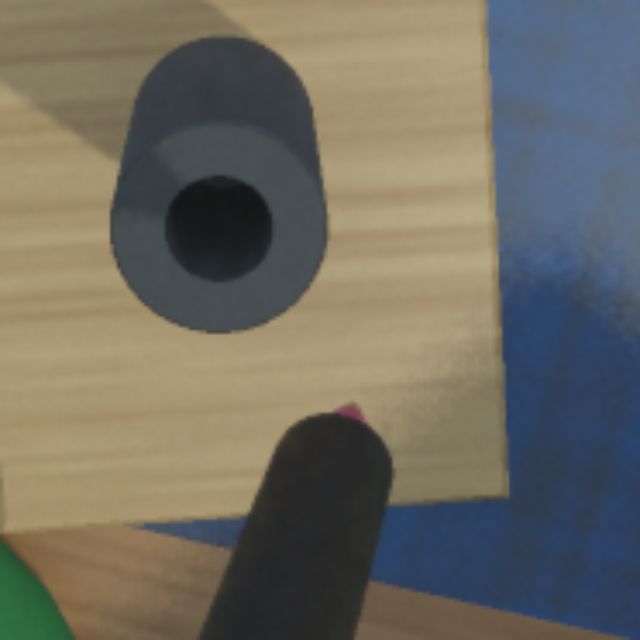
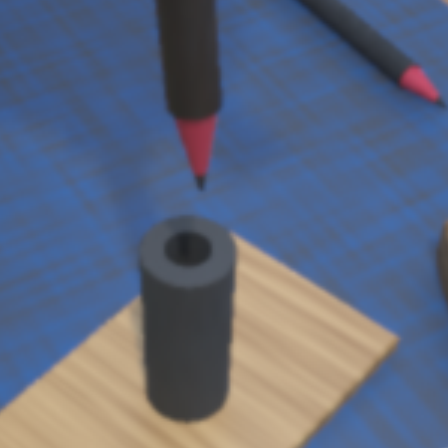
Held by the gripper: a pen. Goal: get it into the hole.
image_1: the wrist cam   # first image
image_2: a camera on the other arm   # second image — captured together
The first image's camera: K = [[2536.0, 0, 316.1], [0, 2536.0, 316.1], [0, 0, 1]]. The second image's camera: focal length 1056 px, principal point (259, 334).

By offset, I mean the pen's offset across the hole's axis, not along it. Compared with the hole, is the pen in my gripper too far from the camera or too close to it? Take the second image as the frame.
It's too close to the camera.

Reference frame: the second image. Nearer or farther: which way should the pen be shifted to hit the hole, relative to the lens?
Farther

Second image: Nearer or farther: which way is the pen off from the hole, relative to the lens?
Nearer

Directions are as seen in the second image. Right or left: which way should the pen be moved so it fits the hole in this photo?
left

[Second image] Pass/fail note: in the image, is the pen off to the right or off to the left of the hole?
Off to the right

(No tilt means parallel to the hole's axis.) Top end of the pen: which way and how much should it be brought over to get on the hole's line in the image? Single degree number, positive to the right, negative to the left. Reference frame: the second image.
5°

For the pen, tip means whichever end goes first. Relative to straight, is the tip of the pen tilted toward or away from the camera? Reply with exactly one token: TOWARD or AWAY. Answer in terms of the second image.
TOWARD
